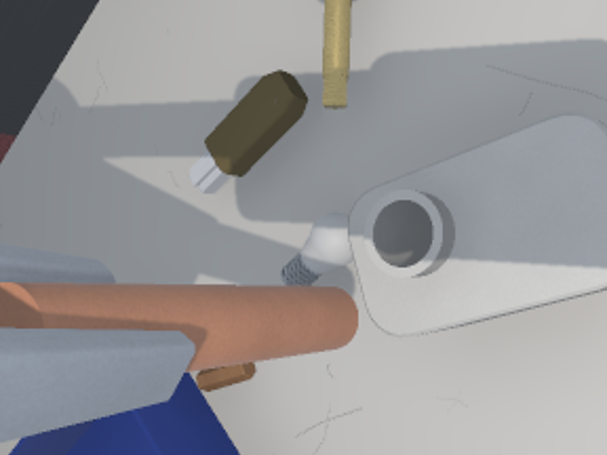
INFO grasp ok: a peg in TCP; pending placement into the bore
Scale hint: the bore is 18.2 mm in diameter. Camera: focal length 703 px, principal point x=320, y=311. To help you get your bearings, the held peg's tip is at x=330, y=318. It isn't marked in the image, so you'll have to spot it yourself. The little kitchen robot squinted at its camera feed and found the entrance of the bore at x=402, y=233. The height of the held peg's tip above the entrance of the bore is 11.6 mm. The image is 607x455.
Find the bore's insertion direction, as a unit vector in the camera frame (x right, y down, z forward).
[0.55, -0.06, 0.83]
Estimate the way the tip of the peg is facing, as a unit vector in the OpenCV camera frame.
[0.49, -0.03, 0.87]
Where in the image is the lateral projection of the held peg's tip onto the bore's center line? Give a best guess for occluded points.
x=381, y=232
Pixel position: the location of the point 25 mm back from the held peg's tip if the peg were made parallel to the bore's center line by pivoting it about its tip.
x=274, y=325
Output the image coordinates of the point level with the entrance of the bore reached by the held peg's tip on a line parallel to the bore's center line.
x=352, y=315
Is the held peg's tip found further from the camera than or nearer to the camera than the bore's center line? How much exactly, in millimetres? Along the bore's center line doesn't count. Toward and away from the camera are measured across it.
16.7 mm further
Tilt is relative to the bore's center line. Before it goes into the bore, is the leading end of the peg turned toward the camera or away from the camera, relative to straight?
away
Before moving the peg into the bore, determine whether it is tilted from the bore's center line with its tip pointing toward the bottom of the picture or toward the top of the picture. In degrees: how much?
2.1° down
